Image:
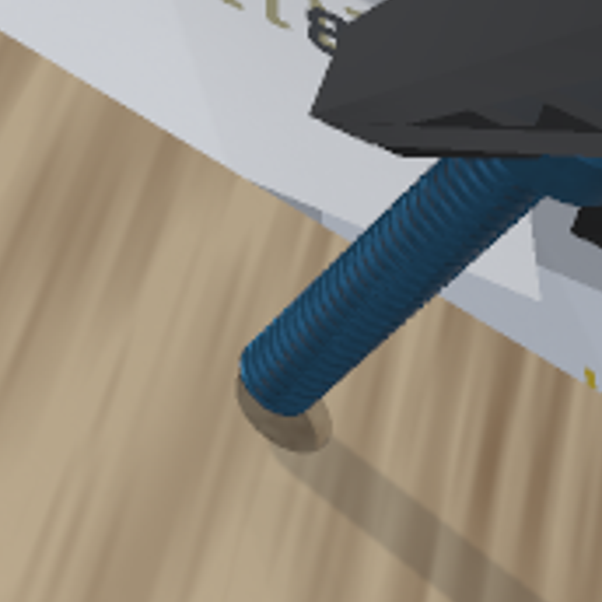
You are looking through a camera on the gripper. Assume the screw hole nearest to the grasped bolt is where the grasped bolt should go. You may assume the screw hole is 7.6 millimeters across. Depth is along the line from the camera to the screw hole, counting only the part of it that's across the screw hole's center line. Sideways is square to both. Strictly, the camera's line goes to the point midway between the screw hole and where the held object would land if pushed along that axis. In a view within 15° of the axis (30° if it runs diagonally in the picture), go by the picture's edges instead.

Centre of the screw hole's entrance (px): [284, 407]
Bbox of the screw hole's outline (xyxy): [235, 362, 332, 453]
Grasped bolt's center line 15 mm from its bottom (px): [400, 262]
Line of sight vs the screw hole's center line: 51°
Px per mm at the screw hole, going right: 15.0
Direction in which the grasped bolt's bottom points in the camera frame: [-0.41, 0.54, 0.73]
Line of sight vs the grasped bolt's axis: 45°
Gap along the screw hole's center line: 3.4 mm
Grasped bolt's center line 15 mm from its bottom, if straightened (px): [399, 238]
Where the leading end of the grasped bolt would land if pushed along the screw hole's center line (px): [249, 409]

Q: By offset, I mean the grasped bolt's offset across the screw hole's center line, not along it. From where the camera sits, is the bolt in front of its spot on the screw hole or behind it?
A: in front

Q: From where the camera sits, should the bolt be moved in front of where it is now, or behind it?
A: behind

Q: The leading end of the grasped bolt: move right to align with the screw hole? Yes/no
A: Yes

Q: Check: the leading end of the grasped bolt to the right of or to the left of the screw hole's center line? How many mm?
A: 1.6 mm left

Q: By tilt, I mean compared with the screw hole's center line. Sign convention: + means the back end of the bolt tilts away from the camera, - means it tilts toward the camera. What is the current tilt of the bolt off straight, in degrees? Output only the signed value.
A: -7

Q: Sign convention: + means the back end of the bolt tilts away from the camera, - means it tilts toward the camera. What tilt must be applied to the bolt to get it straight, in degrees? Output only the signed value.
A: +7

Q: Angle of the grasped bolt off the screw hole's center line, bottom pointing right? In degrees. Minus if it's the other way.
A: -4
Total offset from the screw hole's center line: 3.1 mm
